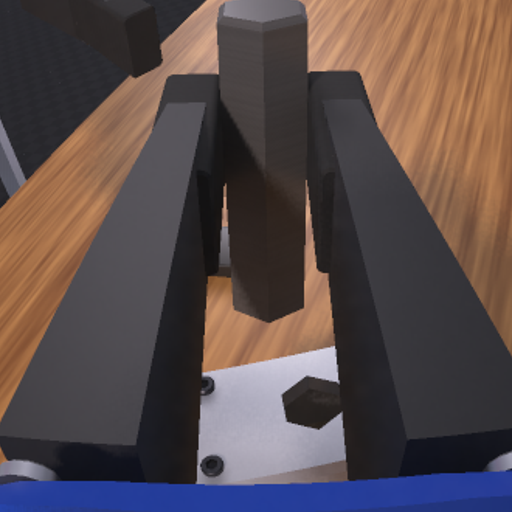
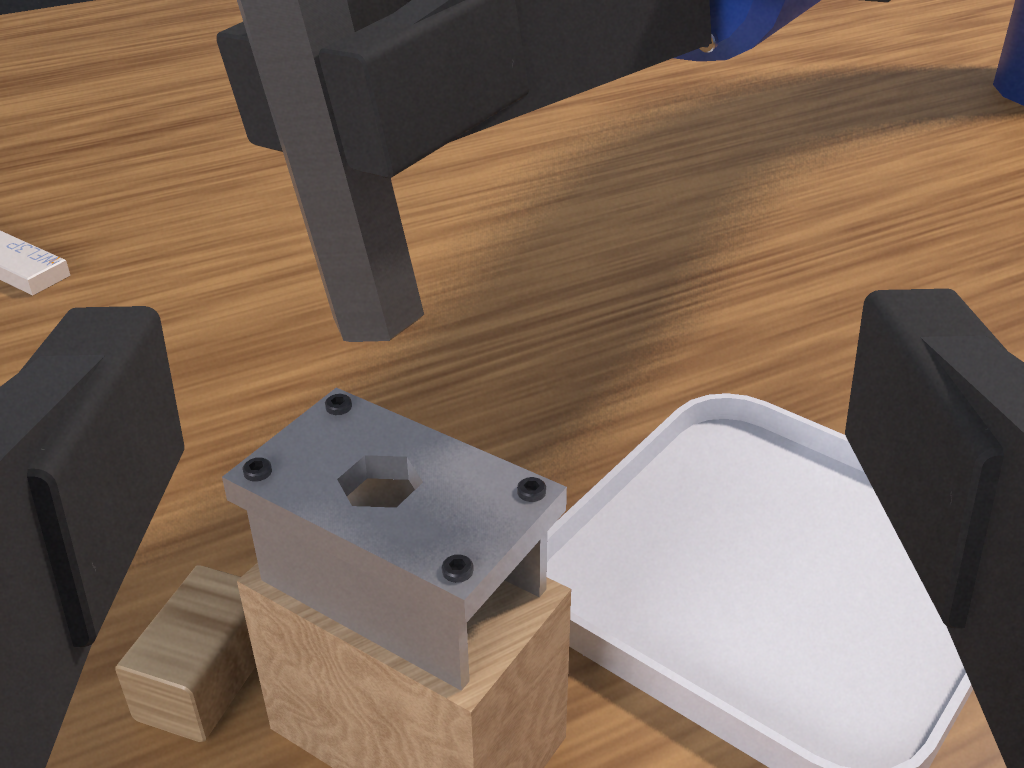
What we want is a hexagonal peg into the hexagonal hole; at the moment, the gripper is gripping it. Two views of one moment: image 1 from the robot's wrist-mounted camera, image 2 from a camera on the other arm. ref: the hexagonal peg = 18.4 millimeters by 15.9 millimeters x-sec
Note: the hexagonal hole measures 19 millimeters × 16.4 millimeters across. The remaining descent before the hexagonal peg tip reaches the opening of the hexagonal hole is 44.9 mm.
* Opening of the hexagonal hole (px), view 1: (312, 402)
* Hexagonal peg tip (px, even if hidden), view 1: (268, 298)
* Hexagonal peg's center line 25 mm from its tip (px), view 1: (266, 212)
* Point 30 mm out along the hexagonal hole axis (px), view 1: (300, 337)
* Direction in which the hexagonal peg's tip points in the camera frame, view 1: [0.02, 0.88, 0.48]
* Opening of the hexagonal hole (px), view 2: (380, 480)
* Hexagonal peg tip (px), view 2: (379, 321)
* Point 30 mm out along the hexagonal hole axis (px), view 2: (368, 370)
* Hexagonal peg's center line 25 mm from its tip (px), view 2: (347, 204)
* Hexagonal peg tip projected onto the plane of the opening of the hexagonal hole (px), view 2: (396, 494)
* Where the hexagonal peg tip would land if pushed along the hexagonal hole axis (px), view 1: (292, 402)
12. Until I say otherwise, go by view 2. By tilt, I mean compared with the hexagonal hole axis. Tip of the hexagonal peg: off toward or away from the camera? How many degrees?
Toward, 3°
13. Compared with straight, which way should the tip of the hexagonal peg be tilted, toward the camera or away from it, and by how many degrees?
Away from the camera, 3°
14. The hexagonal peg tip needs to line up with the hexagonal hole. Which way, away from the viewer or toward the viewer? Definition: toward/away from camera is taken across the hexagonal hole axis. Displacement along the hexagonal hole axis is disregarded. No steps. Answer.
Away
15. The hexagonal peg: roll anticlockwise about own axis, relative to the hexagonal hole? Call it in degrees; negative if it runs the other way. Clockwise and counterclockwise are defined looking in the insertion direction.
-7
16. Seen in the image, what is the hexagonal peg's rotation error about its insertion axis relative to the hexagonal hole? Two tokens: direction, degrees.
clockwise 7
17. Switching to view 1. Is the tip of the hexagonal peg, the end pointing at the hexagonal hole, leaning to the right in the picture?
No
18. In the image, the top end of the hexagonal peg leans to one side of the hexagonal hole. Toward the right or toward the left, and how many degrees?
Toward the right, 8°
